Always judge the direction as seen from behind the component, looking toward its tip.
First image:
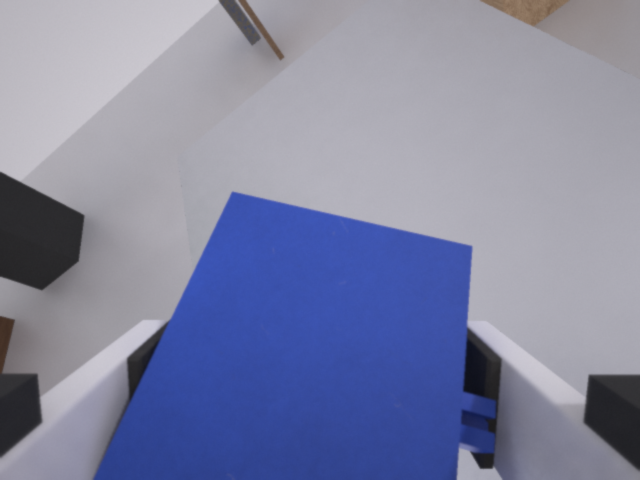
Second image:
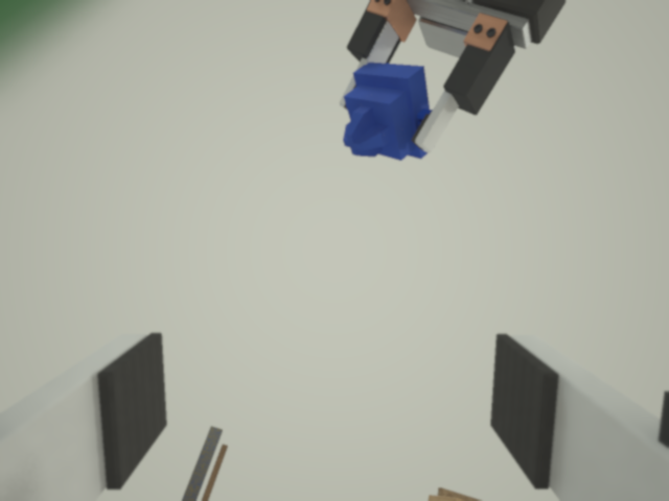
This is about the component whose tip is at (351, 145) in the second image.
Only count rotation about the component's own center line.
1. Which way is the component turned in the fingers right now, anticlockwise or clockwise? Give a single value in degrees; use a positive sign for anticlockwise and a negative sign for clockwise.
-15

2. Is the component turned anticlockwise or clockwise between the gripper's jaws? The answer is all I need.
clockwise
